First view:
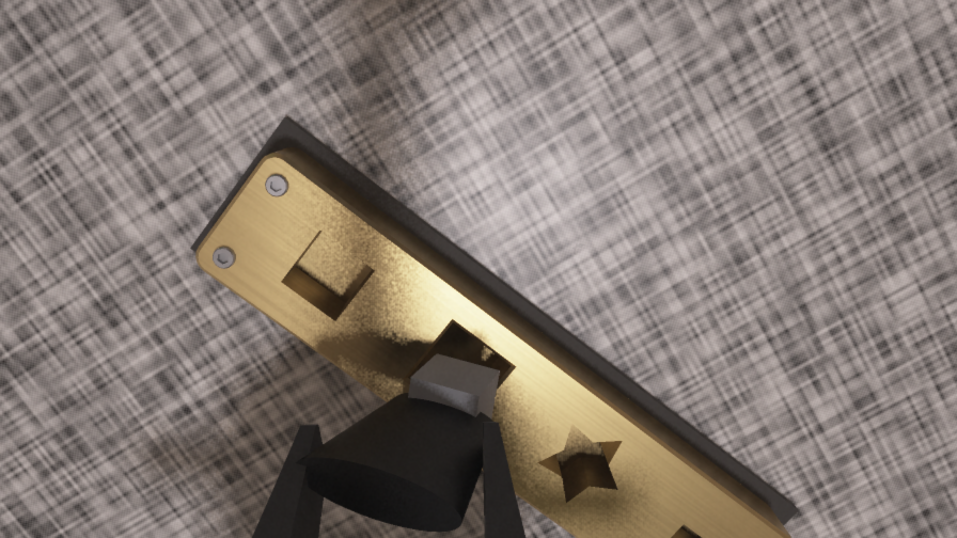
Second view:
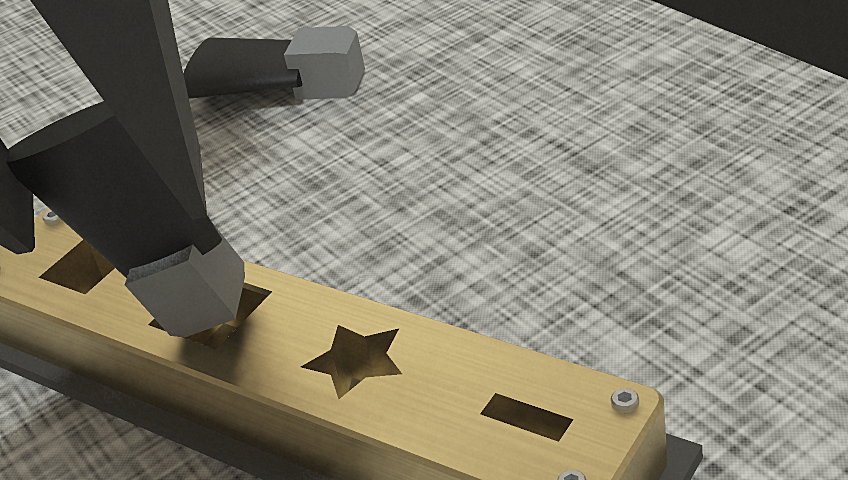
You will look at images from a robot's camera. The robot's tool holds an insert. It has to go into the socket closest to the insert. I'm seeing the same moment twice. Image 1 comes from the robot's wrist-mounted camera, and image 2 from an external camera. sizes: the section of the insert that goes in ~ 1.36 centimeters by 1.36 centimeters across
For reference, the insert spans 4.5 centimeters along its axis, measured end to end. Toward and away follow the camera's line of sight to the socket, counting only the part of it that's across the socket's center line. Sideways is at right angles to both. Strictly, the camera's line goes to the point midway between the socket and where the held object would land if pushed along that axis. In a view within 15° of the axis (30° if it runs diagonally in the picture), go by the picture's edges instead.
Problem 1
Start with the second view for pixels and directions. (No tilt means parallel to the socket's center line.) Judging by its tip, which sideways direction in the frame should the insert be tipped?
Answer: Left

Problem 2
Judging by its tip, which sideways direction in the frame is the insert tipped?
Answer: Right

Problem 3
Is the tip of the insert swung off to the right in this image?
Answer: Yes.

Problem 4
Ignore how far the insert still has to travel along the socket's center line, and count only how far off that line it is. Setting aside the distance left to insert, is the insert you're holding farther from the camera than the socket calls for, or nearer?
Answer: Nearer

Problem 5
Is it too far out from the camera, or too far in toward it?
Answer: Too far in toward the camera, 2.8 mm.

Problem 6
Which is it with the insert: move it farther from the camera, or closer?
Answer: Move it farther from the camera, 2.8 mm.

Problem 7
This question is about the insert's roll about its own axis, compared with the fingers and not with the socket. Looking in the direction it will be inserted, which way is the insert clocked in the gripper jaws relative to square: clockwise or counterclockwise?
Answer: Clockwise

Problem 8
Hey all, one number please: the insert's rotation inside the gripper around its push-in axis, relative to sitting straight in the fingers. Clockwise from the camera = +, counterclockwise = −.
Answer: 10°

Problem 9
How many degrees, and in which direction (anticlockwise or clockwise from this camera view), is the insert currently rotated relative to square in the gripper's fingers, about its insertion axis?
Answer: 10°, clockwise

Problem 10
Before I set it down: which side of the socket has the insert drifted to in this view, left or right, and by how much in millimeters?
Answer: Right, 0.8 millimeters

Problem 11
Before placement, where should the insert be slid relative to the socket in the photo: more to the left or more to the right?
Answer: It should be slid more to the left.

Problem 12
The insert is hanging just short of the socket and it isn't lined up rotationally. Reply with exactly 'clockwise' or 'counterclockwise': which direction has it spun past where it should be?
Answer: counterclockwise
